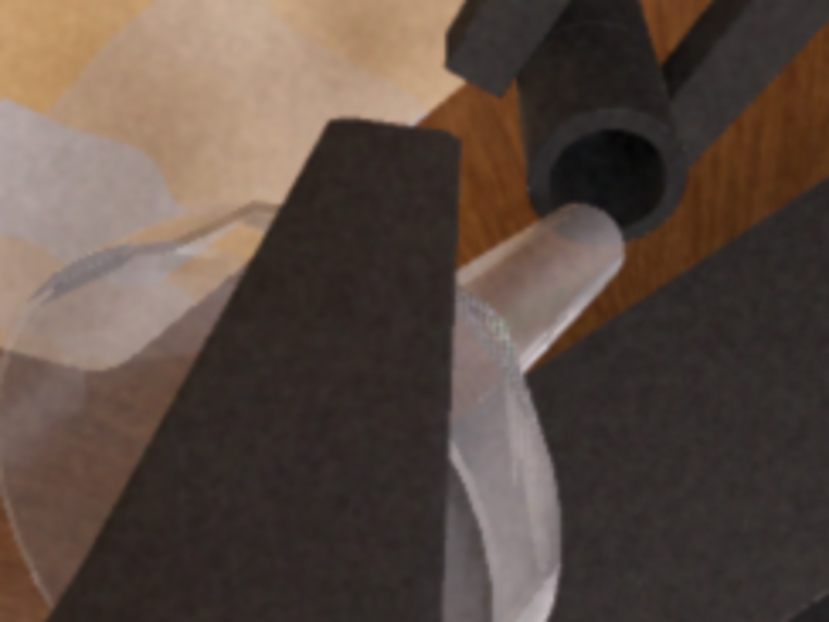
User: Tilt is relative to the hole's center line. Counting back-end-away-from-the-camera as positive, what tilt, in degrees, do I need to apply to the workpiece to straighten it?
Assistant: 20 degrees
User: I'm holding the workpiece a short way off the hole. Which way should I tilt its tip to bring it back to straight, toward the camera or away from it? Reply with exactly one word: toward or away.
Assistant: toward
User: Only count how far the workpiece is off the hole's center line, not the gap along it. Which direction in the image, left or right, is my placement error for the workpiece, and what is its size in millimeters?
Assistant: Left, 4.4 mm
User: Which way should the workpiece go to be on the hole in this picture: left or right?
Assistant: right
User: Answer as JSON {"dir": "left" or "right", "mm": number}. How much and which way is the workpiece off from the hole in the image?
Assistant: {"dir": "left", "mm": 4.4}
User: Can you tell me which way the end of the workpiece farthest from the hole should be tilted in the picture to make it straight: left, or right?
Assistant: Right
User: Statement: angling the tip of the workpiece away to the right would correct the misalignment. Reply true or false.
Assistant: false
